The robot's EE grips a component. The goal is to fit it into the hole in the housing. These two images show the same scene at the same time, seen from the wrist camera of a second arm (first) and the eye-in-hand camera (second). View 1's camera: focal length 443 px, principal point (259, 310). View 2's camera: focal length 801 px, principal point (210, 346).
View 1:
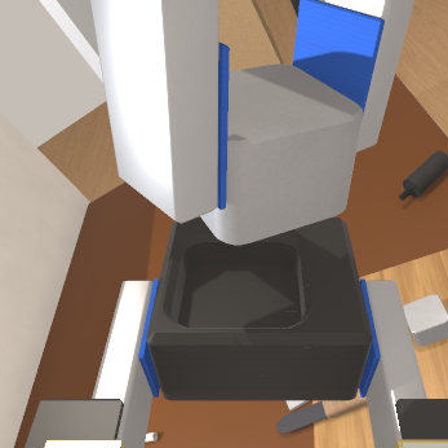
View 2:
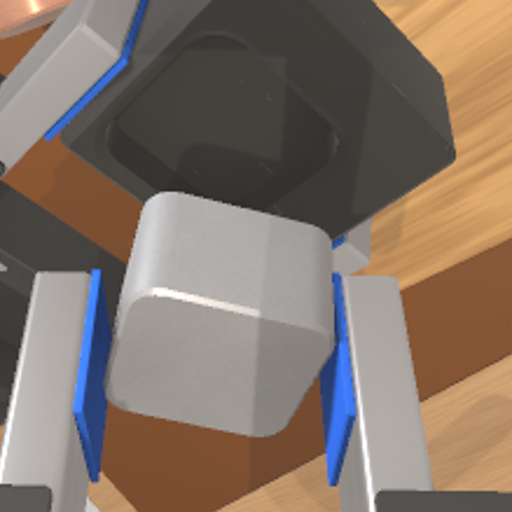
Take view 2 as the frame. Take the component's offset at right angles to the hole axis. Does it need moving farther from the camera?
No.
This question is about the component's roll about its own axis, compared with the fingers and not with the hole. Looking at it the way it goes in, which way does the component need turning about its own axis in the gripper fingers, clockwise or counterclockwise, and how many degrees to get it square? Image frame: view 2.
14° counterclockwise
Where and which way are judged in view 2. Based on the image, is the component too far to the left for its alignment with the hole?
No
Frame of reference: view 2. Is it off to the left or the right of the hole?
right
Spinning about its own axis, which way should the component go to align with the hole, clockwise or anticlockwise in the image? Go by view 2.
It should go clockwise.
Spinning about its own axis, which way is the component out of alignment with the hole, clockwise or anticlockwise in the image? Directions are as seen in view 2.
It's out anticlockwise.
